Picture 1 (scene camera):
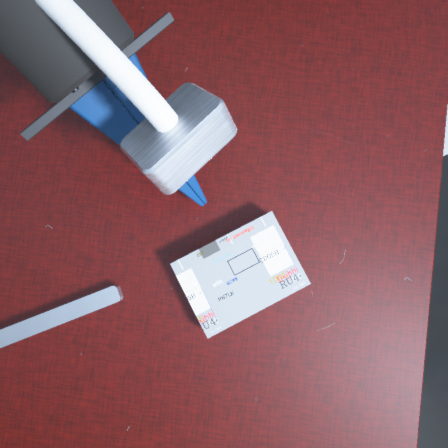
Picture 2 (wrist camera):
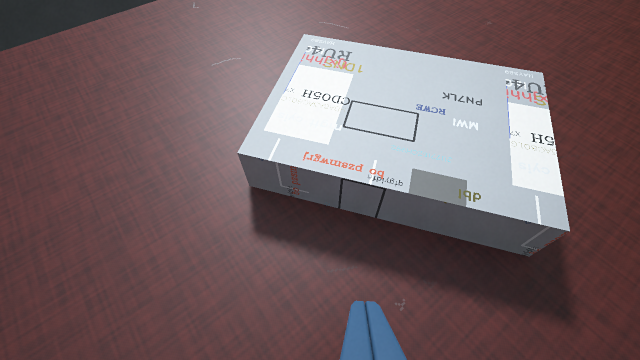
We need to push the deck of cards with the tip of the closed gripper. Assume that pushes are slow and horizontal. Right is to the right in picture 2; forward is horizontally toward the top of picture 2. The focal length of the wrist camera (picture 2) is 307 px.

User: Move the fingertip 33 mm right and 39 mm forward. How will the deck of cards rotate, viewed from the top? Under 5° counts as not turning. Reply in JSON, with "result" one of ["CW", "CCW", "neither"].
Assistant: {"result": "CCW"}
